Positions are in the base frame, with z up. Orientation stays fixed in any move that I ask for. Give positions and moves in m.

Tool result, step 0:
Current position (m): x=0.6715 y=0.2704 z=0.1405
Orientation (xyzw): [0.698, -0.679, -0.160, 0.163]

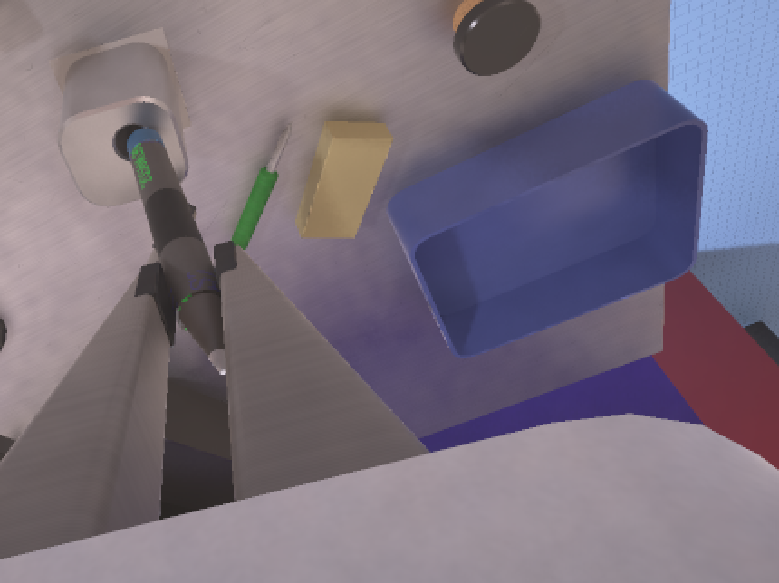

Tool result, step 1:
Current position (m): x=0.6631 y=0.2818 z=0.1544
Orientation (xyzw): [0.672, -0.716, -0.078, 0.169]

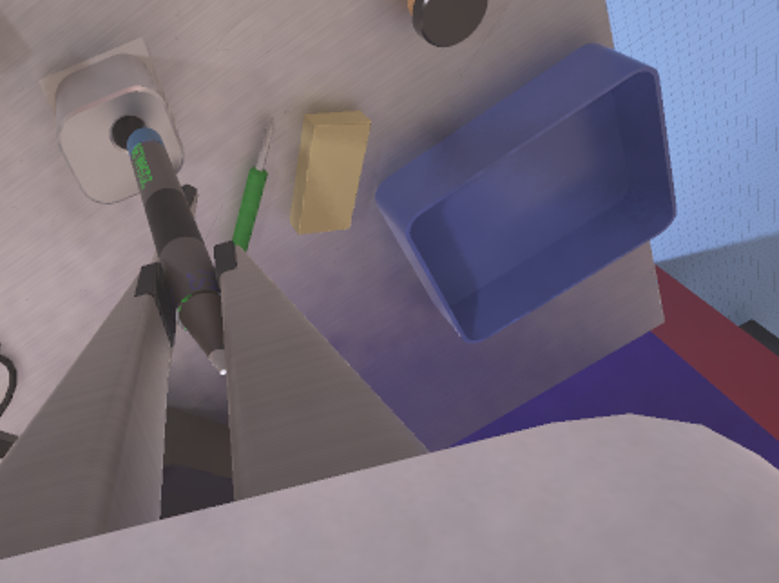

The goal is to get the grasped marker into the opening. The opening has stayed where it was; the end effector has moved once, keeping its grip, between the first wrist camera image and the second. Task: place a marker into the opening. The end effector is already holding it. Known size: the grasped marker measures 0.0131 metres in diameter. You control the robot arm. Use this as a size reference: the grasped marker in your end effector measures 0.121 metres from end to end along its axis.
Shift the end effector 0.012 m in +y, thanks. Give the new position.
x=0.6631 y=0.2938 z=0.1544
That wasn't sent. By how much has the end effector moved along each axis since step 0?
x=-0.0084 y=0.0114 z=0.0139
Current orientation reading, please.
[0.672, -0.716, -0.078, 0.169]
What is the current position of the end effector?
x=0.6631 y=0.2818 z=0.1544
